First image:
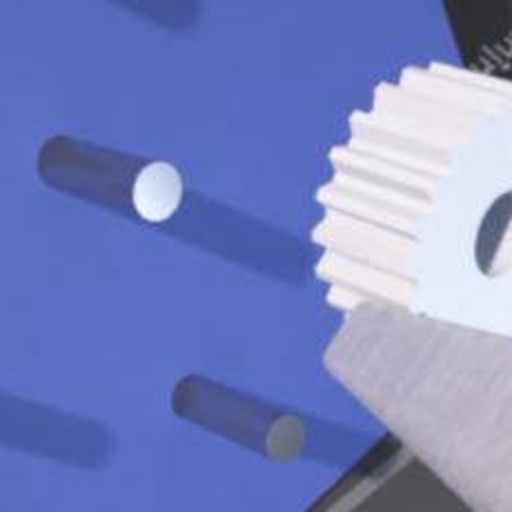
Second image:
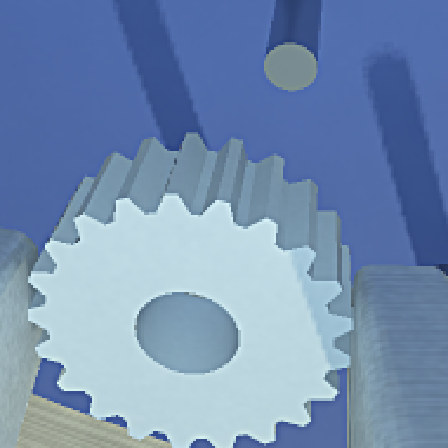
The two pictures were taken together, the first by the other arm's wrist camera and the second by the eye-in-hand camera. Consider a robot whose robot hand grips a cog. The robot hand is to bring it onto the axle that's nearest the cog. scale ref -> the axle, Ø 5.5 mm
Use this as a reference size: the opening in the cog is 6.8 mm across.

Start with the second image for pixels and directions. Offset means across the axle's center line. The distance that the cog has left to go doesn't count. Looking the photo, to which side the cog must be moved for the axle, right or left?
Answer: Right
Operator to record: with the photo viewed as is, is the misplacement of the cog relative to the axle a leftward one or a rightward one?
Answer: Leftward
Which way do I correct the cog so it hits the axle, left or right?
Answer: right
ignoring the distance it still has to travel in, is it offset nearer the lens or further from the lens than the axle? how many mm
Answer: further from the lens, 2 mm
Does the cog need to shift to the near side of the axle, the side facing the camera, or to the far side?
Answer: near
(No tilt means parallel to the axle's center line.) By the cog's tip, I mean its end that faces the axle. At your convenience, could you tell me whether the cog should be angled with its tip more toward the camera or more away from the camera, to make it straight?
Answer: Toward
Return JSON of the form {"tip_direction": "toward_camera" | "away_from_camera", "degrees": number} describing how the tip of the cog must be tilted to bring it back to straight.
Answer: {"tip_direction": "toward_camera", "degrees": 7.4}
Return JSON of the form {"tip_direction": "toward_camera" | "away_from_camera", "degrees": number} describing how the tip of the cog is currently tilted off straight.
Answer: {"tip_direction": "away_from_camera", "degrees": 7.4}
